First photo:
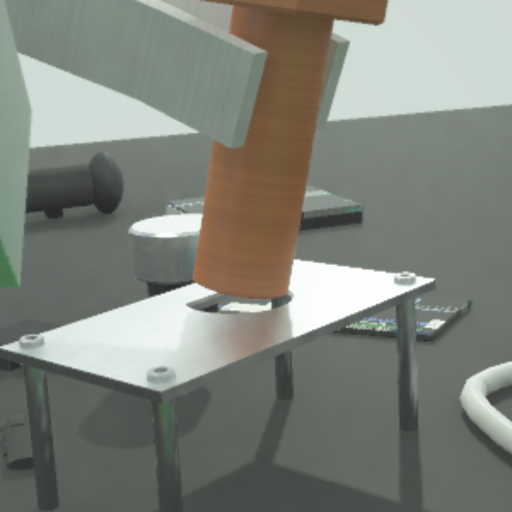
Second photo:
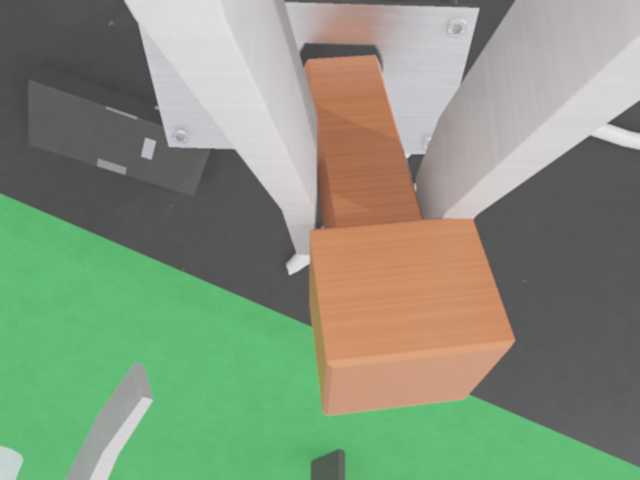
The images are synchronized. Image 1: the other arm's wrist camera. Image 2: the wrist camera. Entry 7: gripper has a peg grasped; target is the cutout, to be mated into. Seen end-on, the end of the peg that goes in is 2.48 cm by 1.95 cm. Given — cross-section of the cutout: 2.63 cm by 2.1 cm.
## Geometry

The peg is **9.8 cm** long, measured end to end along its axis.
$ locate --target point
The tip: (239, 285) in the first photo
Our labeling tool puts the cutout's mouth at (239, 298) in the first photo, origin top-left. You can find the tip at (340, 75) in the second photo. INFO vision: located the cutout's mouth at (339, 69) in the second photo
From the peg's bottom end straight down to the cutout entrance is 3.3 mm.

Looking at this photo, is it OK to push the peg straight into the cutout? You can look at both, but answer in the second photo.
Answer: No. Tilt the peg's back end 8° left and 9° towards the camera, pivoting on its tip. Then slide it straight in.
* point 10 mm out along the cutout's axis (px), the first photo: (236, 259)
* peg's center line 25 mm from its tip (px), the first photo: (255, 188)
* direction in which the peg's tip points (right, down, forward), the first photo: [-0.14, 0.96, 0.23]
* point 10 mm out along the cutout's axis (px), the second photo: (339, 86)
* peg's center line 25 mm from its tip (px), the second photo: (353, 133)
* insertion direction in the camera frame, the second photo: [0.02, -0.74, 0.67]
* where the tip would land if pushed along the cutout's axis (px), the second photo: (340, 69)
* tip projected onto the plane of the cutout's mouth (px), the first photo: (240, 297)
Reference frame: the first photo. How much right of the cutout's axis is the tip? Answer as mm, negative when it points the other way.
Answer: +0.3
